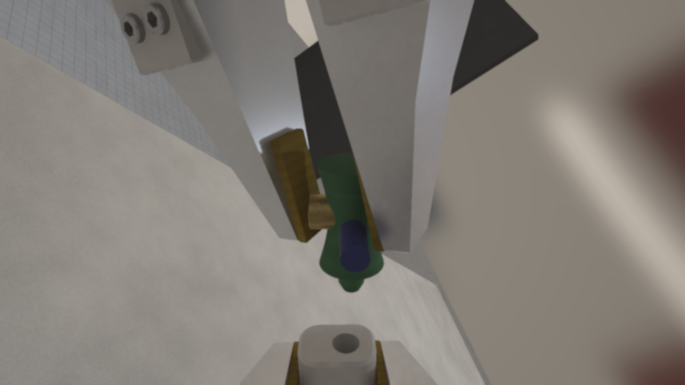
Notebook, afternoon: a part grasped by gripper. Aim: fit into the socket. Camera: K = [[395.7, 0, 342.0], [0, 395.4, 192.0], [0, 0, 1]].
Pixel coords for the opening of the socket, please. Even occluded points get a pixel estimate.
(345,342)
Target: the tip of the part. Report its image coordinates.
(351,287)
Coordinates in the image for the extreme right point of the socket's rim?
(359,342)
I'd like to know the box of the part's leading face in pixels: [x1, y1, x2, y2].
[342, 282, 359, 292]
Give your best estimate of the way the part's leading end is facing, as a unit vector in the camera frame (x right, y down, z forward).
[0.00, 0.92, 0.39]
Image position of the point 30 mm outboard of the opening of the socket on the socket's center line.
(346,245)
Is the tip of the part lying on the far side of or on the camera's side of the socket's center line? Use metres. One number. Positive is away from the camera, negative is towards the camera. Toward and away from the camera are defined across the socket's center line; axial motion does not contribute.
-0.001
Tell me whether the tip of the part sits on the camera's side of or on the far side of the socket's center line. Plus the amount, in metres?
0.001 m to the camera's side
